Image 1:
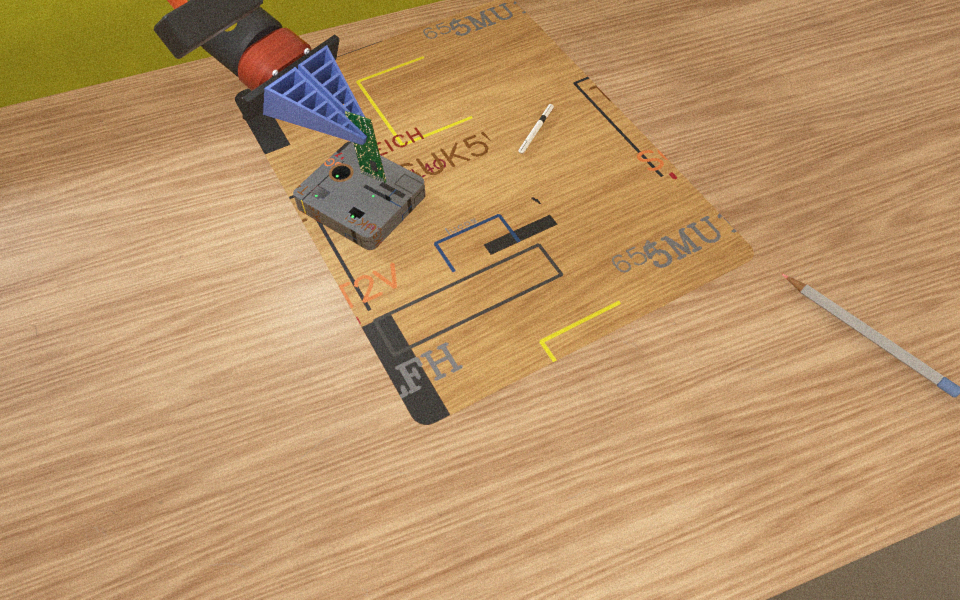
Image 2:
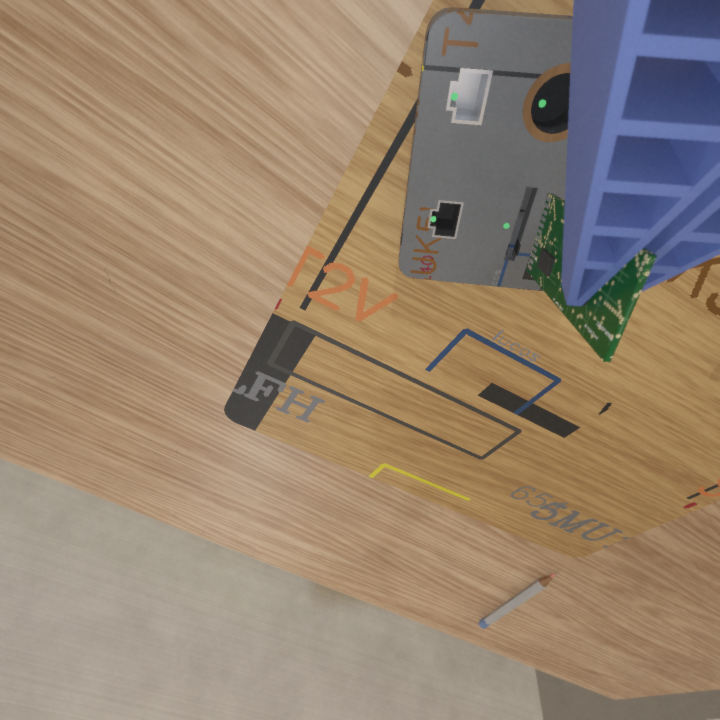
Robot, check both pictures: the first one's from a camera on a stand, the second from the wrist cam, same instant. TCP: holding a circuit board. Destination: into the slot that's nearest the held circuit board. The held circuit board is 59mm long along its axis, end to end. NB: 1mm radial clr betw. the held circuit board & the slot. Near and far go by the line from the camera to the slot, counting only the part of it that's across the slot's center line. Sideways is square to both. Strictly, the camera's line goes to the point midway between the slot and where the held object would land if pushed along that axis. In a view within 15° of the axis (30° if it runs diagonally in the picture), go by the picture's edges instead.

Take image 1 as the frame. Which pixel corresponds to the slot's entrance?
(377, 192)

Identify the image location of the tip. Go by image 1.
(374, 178)

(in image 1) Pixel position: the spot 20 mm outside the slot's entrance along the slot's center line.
(374, 175)

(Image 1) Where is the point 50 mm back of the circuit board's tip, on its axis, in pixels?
(360, 125)

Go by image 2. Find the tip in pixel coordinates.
(538, 233)

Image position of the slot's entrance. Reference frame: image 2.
(520, 226)

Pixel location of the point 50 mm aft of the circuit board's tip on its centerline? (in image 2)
(609, 296)

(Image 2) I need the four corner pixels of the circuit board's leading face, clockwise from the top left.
(547, 192), (552, 193), (530, 270), (526, 270)

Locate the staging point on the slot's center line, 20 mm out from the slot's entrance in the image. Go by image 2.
(530, 254)

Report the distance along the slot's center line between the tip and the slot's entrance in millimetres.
12.4 mm

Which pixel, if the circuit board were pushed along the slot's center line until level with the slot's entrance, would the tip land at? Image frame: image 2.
(531, 217)

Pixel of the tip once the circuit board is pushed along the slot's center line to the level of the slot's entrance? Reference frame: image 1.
(375, 188)

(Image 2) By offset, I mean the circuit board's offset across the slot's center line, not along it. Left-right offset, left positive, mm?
-4.5 mm

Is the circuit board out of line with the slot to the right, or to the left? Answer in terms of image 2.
right

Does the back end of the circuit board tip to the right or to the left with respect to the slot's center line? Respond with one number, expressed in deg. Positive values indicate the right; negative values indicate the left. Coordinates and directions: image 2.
+10

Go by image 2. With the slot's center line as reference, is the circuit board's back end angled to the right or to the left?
right

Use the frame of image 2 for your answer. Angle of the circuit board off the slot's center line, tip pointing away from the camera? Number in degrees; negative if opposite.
+6

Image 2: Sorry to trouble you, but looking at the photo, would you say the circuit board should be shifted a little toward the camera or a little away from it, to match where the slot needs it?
away

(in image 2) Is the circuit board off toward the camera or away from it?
toward
